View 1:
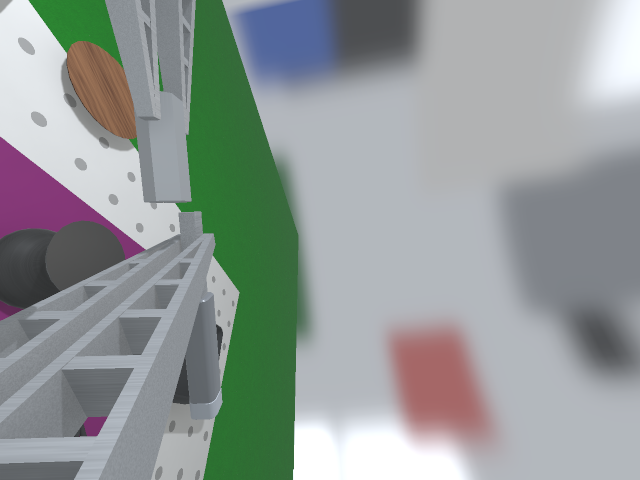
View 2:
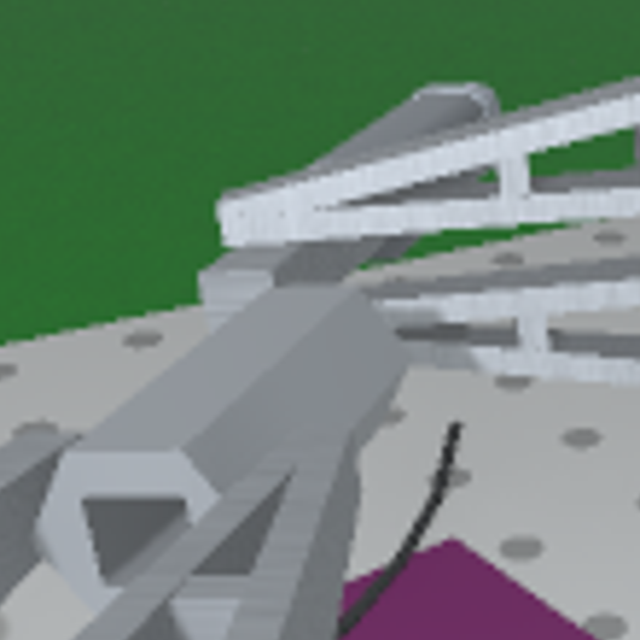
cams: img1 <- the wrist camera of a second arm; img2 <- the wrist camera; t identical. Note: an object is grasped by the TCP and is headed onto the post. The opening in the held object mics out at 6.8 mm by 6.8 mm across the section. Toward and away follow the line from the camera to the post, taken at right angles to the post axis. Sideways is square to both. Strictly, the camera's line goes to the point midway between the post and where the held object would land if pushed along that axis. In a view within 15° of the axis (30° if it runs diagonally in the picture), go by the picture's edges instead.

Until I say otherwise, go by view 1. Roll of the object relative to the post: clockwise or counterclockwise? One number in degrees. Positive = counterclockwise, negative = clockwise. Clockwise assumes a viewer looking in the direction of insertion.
-1

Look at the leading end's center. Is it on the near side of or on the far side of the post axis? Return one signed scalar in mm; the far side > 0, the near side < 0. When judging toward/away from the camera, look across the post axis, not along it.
-5.7

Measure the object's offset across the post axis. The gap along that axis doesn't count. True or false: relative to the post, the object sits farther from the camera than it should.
False
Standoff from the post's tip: 4.0 mm

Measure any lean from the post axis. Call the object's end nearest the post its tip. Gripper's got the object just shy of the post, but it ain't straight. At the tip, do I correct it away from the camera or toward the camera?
Away

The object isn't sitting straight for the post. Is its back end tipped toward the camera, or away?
Away
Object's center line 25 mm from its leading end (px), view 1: [161, 130]
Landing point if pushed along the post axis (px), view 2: [341, 342]
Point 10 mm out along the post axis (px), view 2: [197, 342]
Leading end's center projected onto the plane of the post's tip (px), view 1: [169, 213]
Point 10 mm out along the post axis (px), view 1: [187, 186]
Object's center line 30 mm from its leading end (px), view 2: [179, 505]
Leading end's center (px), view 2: [327, 357]
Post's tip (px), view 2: [240, 306]
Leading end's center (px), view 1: [168, 202]
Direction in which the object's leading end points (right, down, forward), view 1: [0.03, 0.99, 0.12]
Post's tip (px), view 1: [190, 212]

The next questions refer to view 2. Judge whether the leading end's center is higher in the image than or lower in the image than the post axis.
Lower

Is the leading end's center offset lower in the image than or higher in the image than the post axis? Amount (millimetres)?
Lower, 3.5 mm
